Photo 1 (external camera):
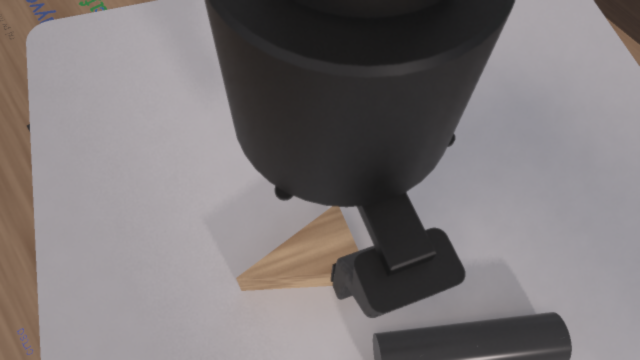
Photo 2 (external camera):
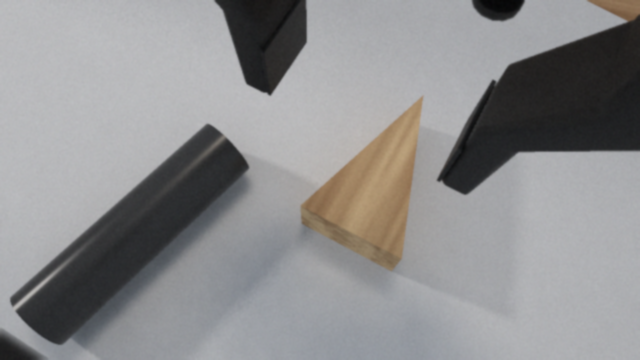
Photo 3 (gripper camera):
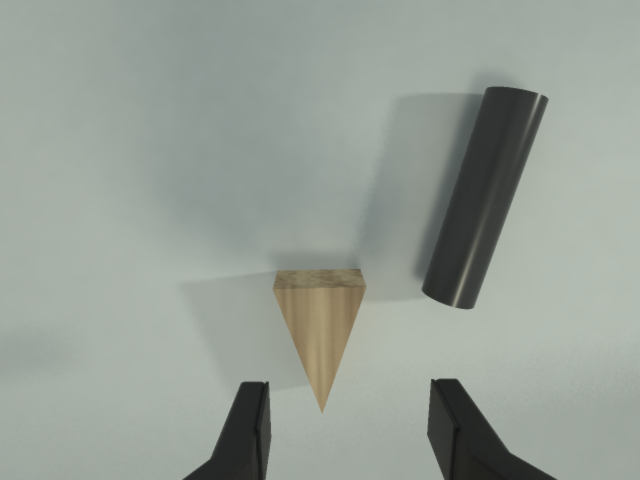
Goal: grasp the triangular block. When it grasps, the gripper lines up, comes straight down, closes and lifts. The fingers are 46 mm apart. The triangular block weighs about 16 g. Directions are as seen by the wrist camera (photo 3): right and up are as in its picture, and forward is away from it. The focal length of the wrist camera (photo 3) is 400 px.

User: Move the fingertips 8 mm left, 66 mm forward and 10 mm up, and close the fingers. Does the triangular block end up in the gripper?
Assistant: Yes.

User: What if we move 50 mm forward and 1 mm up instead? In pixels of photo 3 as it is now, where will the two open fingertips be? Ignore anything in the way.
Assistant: (285, 355) and (396, 354)

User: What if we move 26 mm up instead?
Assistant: (270, 321) and (428, 319)

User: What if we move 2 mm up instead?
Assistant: (270, 403) and (428, 400)

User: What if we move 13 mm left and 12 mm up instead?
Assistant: (226, 368) and (384, 365)

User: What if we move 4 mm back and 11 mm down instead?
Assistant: (268, 455) and (432, 452)

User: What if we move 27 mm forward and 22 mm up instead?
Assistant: (279, 316) and (408, 315)
